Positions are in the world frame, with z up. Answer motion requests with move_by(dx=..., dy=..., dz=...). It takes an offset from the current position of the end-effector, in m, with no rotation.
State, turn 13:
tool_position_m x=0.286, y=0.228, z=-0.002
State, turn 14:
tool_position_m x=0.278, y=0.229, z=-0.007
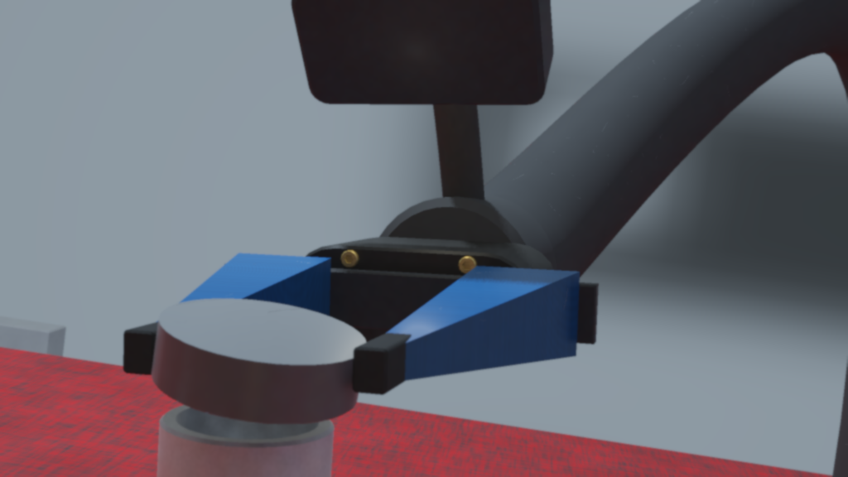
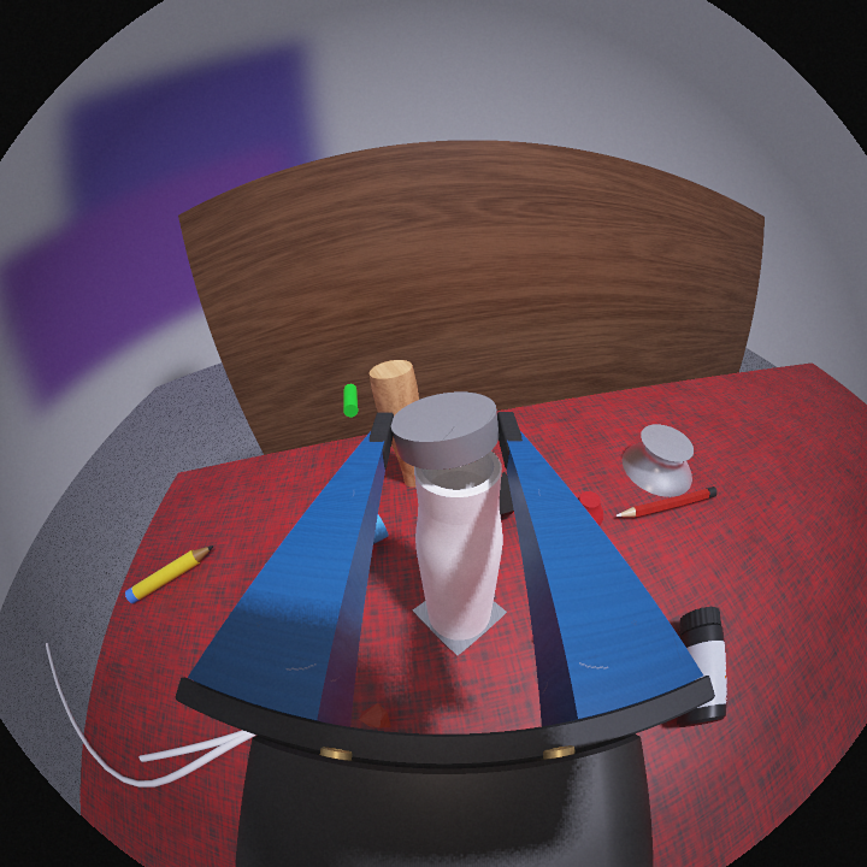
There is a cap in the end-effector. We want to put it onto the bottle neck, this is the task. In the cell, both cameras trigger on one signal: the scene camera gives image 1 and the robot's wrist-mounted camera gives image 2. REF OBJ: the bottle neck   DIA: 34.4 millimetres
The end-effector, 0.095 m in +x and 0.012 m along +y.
move_by(dx=0.095, dy=0.012, dz=0.000)

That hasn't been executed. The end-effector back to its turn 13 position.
move_by(dx=0.008, dy=-0.001, dz=0.005)
